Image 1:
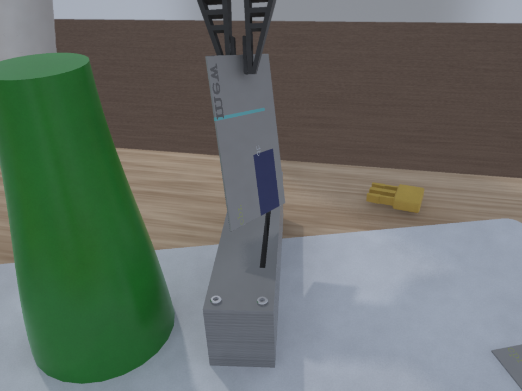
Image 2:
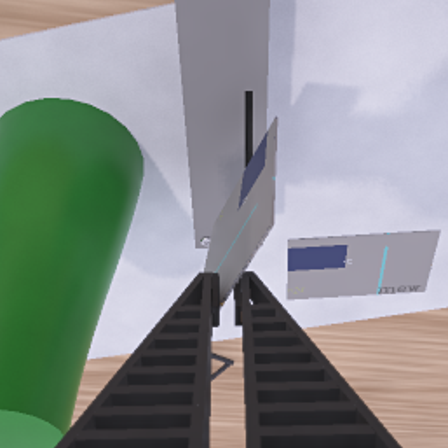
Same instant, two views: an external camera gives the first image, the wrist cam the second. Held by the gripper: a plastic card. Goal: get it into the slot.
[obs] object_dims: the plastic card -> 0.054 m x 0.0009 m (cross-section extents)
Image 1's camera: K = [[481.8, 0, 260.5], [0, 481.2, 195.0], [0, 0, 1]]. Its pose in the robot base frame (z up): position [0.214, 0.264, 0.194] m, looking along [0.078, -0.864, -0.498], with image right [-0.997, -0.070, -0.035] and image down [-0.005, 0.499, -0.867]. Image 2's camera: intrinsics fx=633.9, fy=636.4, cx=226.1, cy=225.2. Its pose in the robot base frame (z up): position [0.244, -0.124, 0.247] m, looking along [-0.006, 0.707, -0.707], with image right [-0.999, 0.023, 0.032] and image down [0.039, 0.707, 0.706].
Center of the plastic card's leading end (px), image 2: (244, 173)
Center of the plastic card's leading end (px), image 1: (259, 216)
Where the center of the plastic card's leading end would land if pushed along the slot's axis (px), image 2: (242, 150)
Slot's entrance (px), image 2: (248, 148)

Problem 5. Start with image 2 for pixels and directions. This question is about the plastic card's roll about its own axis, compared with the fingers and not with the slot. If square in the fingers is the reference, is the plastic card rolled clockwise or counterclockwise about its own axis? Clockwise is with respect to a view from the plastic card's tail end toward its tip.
Clockwise

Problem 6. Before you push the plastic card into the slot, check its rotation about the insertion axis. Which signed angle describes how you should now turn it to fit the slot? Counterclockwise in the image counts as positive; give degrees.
+28°

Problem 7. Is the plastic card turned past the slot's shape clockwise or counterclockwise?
clockwise
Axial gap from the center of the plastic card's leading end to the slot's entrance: 14.4 mm
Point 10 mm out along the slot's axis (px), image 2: (250, 163)

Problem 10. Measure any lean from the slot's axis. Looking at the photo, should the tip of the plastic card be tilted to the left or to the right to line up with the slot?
To the left.

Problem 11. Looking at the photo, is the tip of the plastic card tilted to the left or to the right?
To the right.
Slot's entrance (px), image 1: (265, 236)
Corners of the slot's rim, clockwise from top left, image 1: (266, 210), (270, 210), (265, 267), (259, 267)

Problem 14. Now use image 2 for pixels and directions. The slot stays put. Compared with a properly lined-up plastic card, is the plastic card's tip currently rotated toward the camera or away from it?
The tip is rotated 17° away from the camera.
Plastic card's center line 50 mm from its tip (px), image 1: (248, 125)
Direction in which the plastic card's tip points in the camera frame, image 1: [0.12, 0.97, 0.23]
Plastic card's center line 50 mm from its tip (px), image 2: (235, 234)
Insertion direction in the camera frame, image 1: [0.03, 0.87, 0.50]

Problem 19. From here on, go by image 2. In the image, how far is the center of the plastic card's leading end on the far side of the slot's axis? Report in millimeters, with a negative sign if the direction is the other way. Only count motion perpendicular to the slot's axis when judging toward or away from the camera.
+0.9

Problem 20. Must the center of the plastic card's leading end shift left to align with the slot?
No

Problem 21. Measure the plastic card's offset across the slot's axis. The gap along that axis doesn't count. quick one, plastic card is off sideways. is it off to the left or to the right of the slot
to the left
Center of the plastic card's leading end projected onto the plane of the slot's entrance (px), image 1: (260, 237)
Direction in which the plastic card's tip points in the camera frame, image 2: [0.08, -0.48, 0.87]
